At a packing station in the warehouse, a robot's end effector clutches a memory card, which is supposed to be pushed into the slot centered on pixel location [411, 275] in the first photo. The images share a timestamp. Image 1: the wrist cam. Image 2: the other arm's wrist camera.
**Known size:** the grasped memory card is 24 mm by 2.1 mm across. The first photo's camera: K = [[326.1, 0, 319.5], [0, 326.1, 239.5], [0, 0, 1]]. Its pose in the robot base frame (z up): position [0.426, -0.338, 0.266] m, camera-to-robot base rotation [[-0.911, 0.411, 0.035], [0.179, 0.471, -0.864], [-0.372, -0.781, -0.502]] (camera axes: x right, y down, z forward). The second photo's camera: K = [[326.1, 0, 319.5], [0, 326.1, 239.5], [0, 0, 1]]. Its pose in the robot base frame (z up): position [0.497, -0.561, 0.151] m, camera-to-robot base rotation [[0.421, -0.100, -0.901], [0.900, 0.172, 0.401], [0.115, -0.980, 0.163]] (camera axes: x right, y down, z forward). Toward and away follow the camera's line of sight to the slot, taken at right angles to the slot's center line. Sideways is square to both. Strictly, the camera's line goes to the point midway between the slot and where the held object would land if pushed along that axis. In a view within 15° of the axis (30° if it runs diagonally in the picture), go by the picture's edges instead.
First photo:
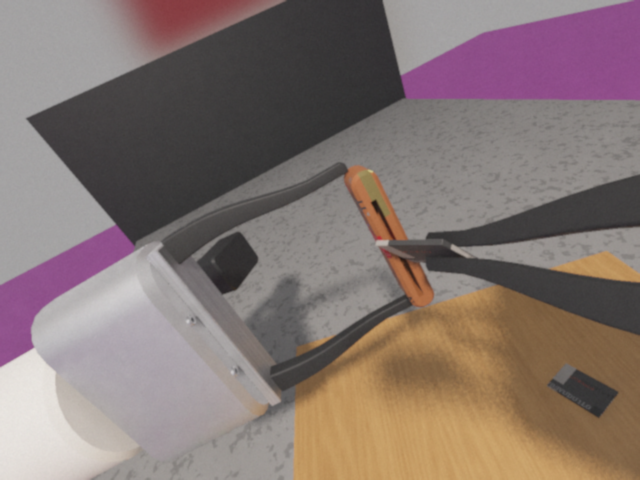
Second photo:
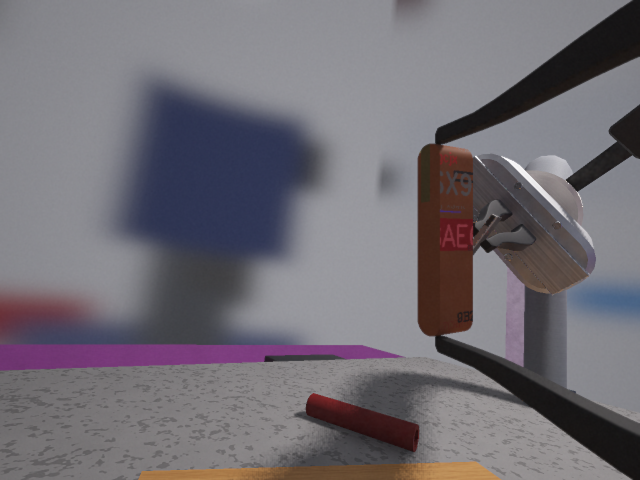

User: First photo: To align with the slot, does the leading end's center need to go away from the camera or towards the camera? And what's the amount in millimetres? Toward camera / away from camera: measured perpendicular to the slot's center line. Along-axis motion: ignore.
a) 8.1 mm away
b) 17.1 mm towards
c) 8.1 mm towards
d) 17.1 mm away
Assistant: d

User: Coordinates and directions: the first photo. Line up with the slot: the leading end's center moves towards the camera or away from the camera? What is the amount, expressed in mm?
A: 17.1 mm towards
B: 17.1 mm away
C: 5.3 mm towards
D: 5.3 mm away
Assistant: B

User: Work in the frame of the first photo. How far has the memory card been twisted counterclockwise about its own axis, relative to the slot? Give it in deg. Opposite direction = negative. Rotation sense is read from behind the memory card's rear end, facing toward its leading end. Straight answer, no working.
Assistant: 35

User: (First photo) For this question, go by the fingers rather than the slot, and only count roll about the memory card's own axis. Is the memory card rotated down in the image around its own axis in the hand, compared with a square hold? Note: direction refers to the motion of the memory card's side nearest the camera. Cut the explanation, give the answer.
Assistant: no
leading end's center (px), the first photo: (395, 251)
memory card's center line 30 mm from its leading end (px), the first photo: (458, 252)
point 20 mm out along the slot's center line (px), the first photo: (430, 297)
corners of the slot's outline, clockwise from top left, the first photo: (398, 256), (403, 253), (424, 294), (419, 297)
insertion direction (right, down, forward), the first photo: [-0.11, -0.33, 0.94]
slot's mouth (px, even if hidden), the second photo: (464, 281)
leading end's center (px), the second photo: (475, 240)
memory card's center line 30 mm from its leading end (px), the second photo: (483, 237)
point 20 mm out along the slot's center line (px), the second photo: (497, 279)
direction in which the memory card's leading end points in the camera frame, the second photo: [-0.54, 0.04, -0.84]
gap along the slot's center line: 4.2 mm
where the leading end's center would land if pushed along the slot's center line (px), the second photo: (468, 240)
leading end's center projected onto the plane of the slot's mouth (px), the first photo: (392, 248)
